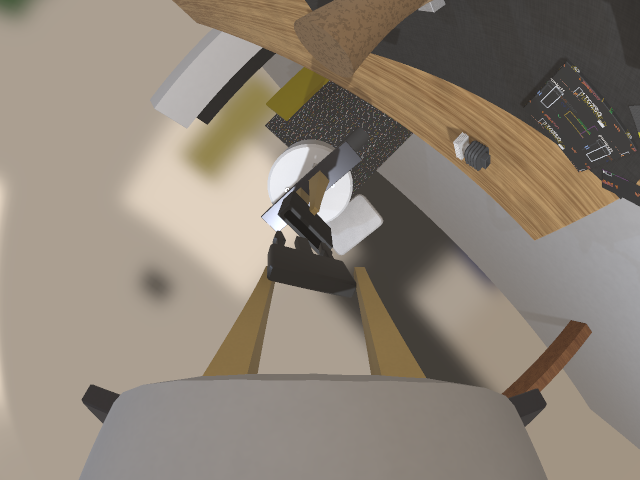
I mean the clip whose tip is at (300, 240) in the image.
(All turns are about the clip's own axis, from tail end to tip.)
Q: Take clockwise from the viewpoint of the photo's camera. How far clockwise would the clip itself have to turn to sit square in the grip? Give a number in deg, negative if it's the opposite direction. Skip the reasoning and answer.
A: -18

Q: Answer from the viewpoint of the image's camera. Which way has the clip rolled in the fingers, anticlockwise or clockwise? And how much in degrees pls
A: 18° clockwise

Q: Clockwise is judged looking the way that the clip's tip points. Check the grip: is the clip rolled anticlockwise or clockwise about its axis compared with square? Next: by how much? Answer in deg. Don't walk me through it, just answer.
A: 18° clockwise
